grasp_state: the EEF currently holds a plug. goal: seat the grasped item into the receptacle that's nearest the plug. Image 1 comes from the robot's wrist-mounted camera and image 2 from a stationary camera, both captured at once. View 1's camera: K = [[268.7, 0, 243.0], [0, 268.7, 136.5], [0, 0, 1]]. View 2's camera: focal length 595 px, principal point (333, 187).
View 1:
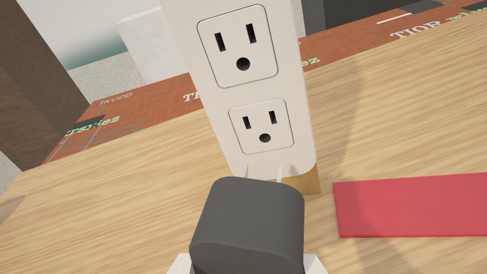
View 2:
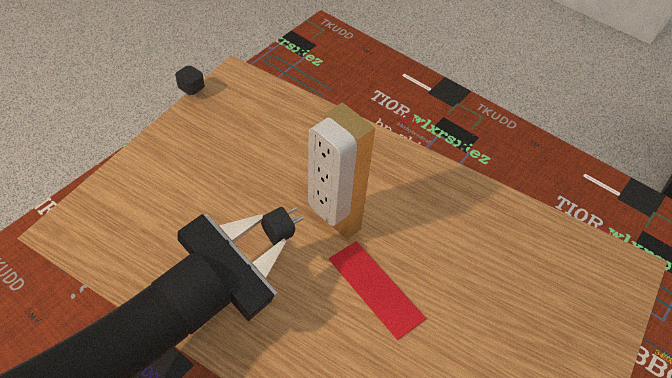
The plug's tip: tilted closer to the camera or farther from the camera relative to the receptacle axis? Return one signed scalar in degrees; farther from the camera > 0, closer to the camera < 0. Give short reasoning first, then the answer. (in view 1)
If it were straight, the plug would be seen about 46° from end-on
It's seen about 48° from end-on
Its rear end leans 48 - 46 = 2° farther from the camera, so its tip points closer to the camera
Final answer: -2
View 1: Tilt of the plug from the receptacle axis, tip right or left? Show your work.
Tip at (262, 178)
30 mm back along its center line: (248, 251)
If it were straight, that would be at (263, 251)
The difference has a component of 14.4 px left
At about 3.33 px/mm, that's 14.4 / 3.33 = 4.3 mm
Its rear end leans asin(4.3 / 30) = 8° that way, so its tip points right
Final answer: Right
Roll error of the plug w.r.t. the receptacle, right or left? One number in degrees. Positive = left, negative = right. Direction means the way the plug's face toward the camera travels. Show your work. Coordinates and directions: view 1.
Across its tip, its midline runs from (244, 176) to (281, 181)
Matched to the receptacle, that would run from (245, 179) to (280, 177)
So it's rolled about 15° right
Final answer: -15
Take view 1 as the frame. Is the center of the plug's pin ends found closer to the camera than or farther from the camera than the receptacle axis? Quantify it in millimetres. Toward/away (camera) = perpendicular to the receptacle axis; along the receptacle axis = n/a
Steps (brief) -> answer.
View 1: tip at (262, 178), receptacle at (262, 128)
View 2: tip at (299, 215), receptacle at (321, 198)
Let g be the gap along the axis, d the offset away from view 1's camera, and s the offset to the right in view 1
s ≈ 0.0 mm
In view 1 it looks 19.3 mm out along the axis: 0.58 g + 0.82 d = 19.3
In view 2 it looks 30.3 mm out along the axis: 0.91 g + 0.41 d - 0.11 s = 30.3
Solving: g = 33.3 mm, d = 0.0 mm
Final answer: 0.0 mm
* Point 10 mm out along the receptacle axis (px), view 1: (262, 141)
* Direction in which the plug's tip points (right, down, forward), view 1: [0.19, -0.62, 0.76]
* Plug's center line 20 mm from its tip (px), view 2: (283, 223)
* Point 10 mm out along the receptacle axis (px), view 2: (315, 203)
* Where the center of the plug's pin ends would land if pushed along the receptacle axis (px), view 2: (321, 198)
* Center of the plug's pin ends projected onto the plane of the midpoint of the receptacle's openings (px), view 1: (262, 128)
